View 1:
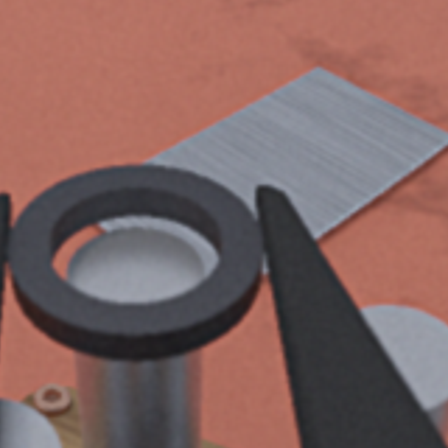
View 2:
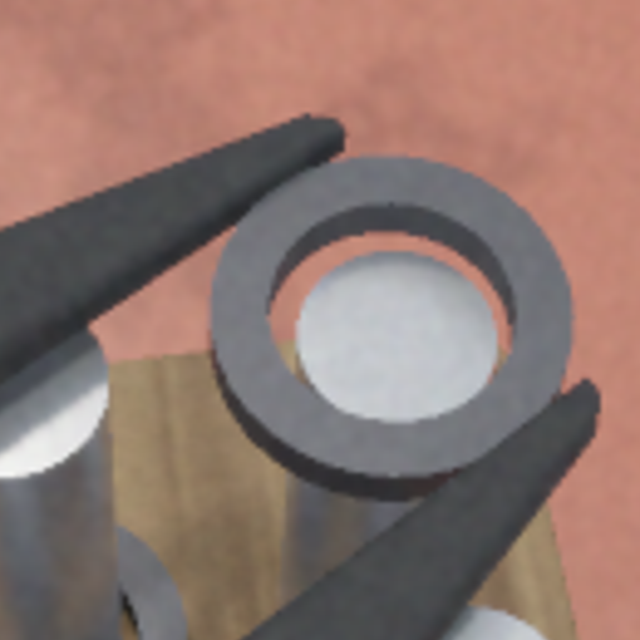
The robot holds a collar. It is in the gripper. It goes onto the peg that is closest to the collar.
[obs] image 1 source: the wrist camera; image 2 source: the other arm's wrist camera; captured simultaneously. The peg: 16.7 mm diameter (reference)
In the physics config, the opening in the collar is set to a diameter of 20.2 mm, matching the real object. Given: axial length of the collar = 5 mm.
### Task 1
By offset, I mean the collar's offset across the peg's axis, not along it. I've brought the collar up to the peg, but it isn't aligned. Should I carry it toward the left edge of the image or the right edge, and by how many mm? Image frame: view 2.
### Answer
The right edge, 0.7 mm
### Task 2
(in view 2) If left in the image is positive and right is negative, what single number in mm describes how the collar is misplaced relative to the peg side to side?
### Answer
+0.7 mm
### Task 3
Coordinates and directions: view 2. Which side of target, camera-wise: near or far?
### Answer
Near.
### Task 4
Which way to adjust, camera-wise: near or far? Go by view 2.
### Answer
Far.
